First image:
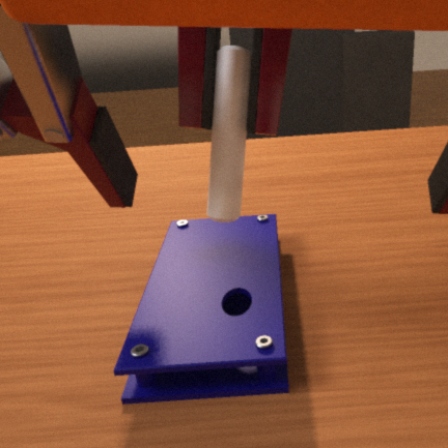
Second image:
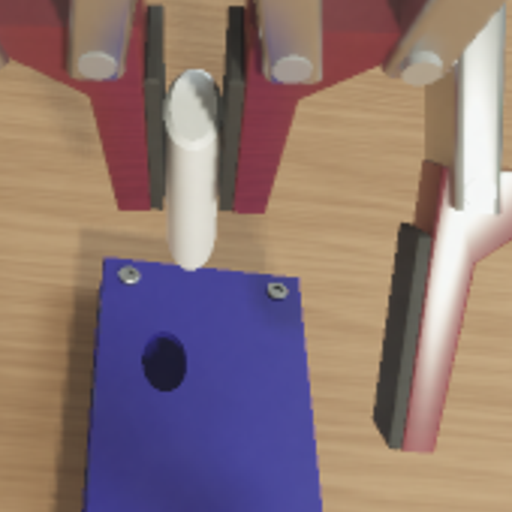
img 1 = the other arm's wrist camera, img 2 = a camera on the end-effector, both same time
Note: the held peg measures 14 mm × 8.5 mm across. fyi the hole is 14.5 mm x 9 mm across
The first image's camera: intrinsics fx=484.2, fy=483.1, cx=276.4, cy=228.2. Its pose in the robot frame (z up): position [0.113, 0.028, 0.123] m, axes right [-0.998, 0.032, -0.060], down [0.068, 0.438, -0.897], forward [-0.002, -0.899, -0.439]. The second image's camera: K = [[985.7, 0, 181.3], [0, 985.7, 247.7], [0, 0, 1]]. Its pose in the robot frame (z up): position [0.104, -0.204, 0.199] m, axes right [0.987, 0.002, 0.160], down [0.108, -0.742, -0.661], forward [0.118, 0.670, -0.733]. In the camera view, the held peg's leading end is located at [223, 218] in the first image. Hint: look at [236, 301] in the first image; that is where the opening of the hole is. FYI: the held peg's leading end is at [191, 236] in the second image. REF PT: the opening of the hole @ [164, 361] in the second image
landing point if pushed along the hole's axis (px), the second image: [166, 335]
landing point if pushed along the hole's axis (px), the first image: [234, 314]
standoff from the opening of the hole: 29.7 mm
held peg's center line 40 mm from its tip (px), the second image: [193, 108]
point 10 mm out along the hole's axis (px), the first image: [233, 272]
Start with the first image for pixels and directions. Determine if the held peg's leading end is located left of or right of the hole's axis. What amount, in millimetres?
left, 0.9 mm
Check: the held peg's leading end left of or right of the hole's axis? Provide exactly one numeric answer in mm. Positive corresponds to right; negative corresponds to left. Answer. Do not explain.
-0.9
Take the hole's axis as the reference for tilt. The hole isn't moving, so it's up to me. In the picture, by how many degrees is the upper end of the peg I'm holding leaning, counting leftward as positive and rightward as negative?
-10°
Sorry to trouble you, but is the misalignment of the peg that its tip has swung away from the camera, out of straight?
No
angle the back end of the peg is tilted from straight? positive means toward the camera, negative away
-15°
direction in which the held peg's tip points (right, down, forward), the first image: [-0.09, 0.98, 0.17]
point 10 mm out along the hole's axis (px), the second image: [172, 330]
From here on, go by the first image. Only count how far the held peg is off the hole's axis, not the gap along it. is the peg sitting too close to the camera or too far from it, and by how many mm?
too close to the camera, 6.2 mm
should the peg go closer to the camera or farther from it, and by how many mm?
farther from the camera, 6.2 mm
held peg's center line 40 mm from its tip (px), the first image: [234, 54]
